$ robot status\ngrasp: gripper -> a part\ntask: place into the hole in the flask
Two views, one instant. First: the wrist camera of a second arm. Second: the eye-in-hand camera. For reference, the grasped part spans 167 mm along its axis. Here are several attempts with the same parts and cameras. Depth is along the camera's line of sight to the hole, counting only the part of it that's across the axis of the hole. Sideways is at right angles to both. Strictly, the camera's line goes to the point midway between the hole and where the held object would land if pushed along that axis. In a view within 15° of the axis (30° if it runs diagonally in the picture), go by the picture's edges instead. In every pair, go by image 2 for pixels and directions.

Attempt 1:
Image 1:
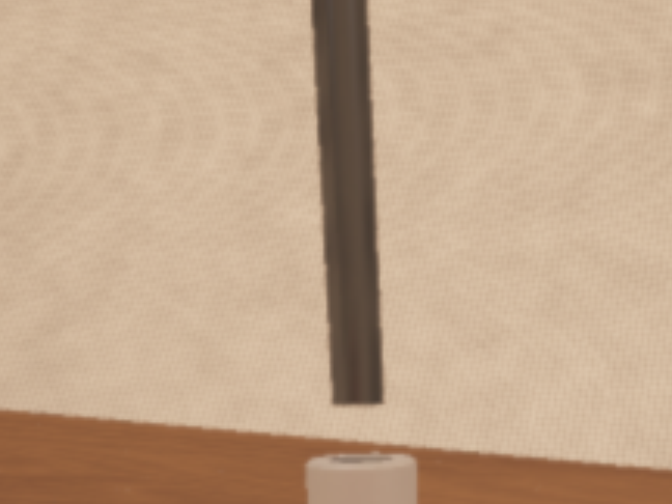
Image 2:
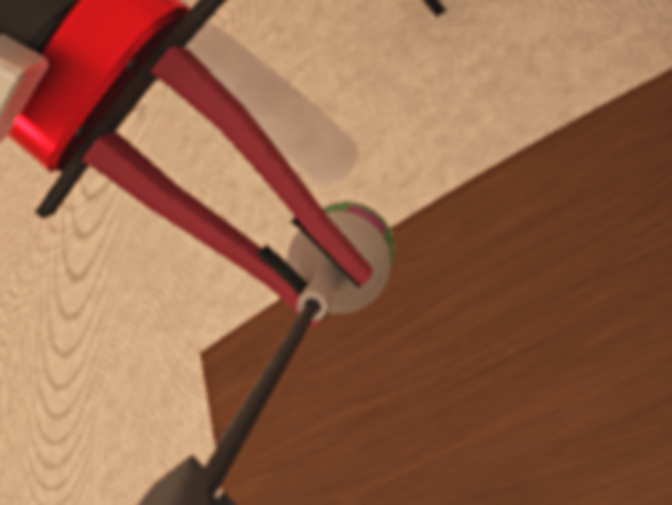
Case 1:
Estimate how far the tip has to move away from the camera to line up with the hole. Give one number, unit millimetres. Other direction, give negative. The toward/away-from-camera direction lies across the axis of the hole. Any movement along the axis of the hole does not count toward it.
0.0

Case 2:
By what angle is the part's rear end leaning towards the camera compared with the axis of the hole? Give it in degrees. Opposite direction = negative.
0

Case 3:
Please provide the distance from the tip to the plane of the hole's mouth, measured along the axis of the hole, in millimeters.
5.3 mm

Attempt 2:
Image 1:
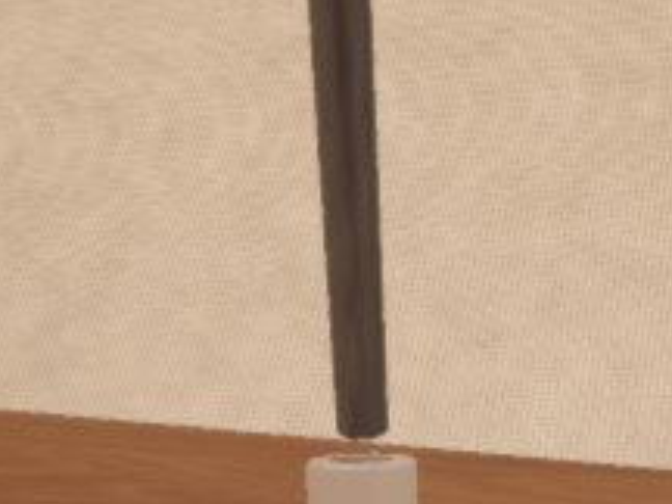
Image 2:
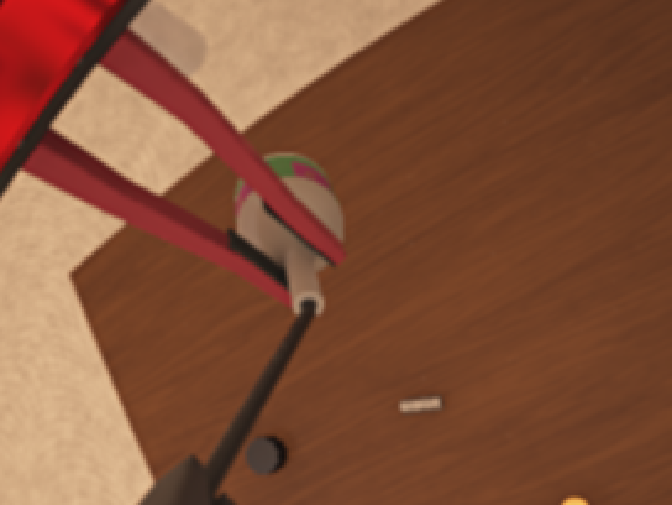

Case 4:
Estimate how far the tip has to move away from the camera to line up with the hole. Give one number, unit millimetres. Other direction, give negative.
-0.3

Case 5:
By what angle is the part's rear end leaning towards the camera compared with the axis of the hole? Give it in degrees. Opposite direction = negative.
17

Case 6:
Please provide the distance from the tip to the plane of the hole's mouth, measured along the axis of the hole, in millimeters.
3.0 mm

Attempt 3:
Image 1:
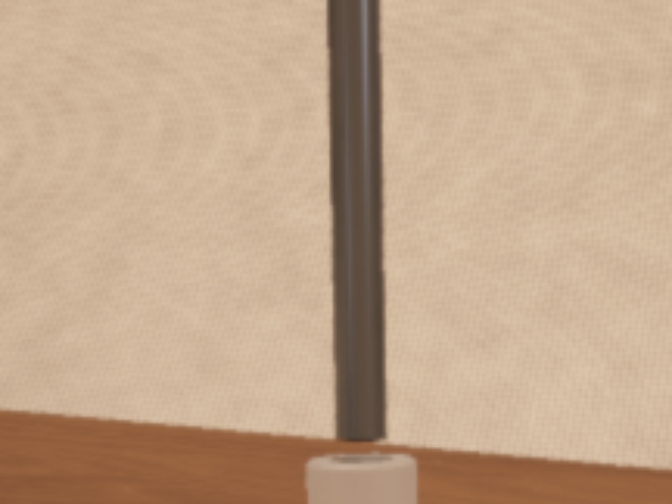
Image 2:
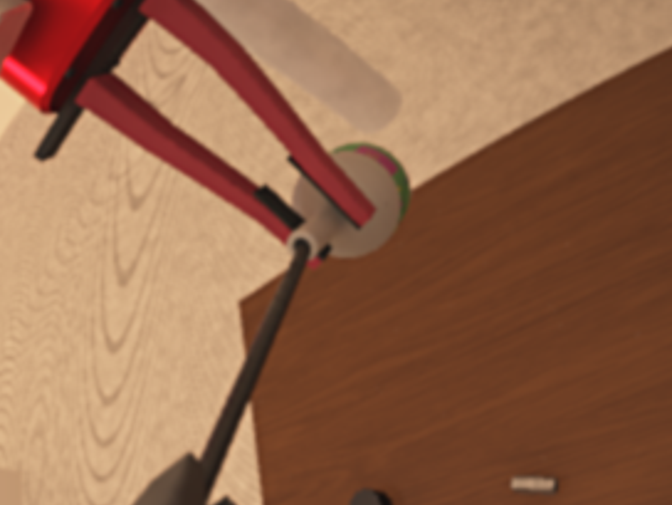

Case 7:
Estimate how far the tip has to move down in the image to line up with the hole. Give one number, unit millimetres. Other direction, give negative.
-1.0

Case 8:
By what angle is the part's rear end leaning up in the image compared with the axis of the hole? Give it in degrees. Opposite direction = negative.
-6

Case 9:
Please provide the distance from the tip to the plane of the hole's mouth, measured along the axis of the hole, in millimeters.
1.7 mm

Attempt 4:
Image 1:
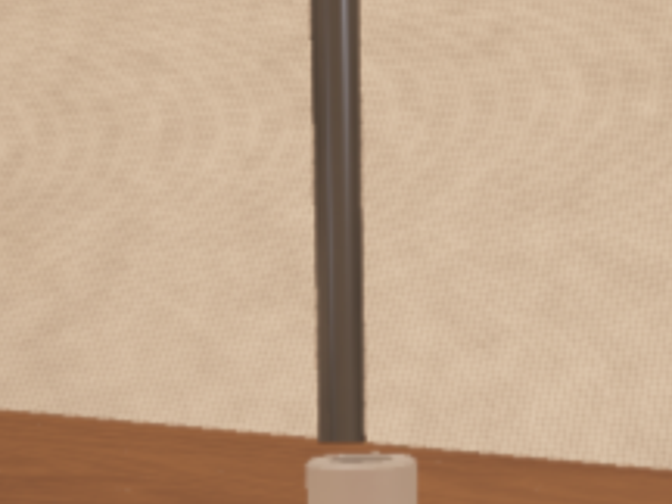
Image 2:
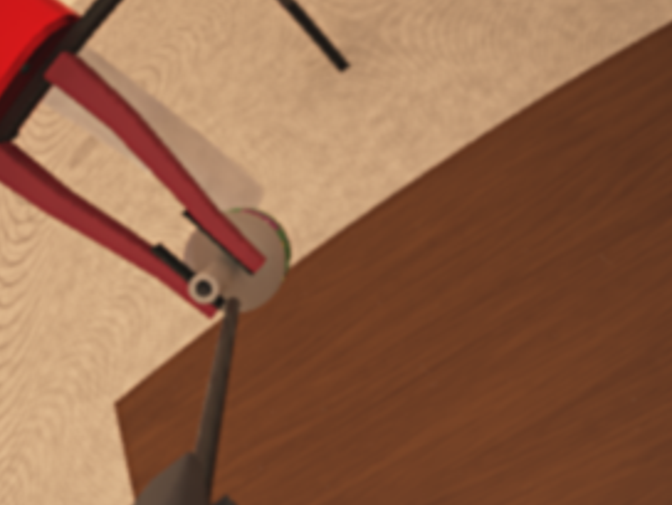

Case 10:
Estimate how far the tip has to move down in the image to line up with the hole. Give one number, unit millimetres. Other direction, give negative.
-5.2

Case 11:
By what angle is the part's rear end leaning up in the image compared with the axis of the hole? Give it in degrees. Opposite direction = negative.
-6

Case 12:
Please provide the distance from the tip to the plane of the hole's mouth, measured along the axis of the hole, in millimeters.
0.5 mm
